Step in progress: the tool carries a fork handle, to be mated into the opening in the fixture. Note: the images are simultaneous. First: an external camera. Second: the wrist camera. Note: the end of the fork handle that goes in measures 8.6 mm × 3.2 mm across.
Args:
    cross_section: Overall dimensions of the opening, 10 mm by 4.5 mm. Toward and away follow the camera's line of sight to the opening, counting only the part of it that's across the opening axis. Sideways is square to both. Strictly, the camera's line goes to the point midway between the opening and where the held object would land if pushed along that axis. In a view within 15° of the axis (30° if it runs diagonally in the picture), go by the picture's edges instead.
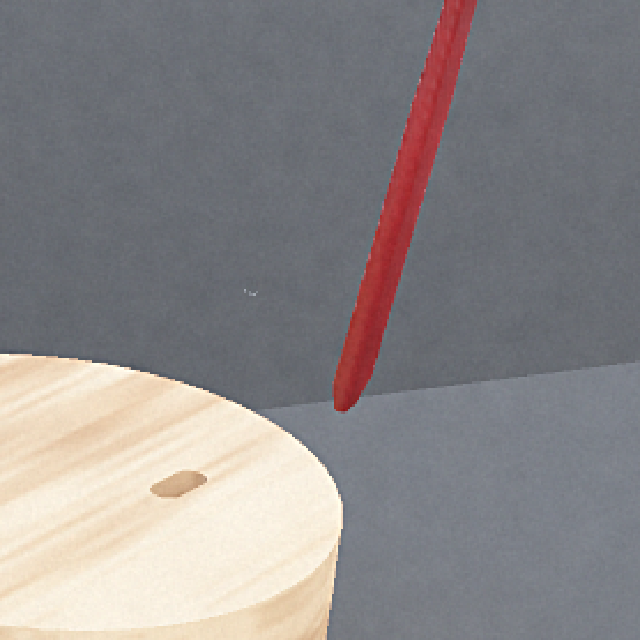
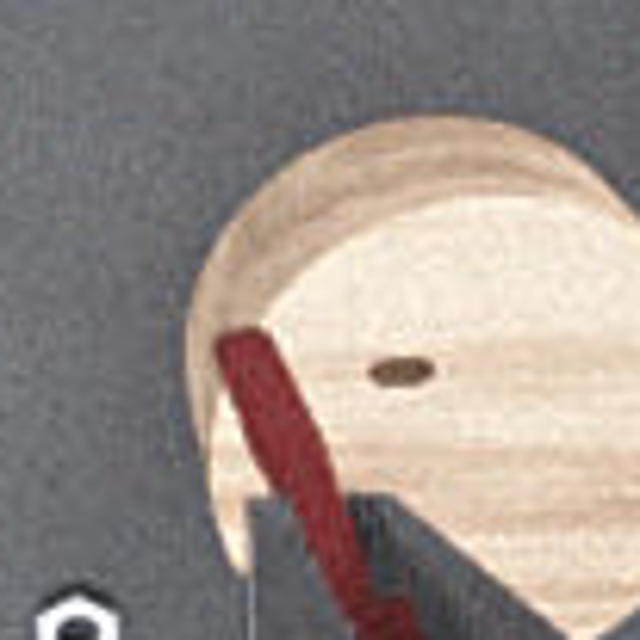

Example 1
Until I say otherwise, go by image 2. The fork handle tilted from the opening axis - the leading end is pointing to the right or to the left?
Left
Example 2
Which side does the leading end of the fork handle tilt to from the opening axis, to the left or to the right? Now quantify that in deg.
3° left
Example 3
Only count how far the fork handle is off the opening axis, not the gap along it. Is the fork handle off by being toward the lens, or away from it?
Toward the lens, 18.1 mm.
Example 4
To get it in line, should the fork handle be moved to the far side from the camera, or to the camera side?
To the far side from the camera, 18.1 mm.
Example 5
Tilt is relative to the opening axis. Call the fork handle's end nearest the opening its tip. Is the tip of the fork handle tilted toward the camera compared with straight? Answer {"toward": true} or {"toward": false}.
{"toward": false}
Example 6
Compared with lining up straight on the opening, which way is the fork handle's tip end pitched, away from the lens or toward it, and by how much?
Away from the lens, 8°
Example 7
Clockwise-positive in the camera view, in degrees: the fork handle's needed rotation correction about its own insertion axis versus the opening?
9°
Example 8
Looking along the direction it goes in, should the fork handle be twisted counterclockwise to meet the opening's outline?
No.
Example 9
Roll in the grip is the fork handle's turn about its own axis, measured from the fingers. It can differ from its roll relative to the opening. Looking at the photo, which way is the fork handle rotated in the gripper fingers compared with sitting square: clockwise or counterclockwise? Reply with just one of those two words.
counterclockwise
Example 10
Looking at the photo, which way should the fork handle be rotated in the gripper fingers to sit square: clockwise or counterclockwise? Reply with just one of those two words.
clockwise
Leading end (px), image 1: (345, 404)
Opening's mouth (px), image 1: (178, 484)
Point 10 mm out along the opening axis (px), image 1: (186, 415)
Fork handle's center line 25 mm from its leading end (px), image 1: (391, 241)
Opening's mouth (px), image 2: (401, 372)
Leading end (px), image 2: (239, 335)
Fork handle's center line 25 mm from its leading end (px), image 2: (263, 390)
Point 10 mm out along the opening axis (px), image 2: (416, 403)
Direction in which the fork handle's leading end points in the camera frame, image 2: [-0.02, -0.43, 0.90]
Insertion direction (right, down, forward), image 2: [-0.03, -0.55, 0.83]
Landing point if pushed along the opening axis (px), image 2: (232, 314)
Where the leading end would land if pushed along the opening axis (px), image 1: (338, 452)
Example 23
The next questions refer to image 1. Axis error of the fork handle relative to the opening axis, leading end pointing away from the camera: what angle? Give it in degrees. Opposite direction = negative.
4
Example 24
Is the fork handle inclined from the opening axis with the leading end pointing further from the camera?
Yes
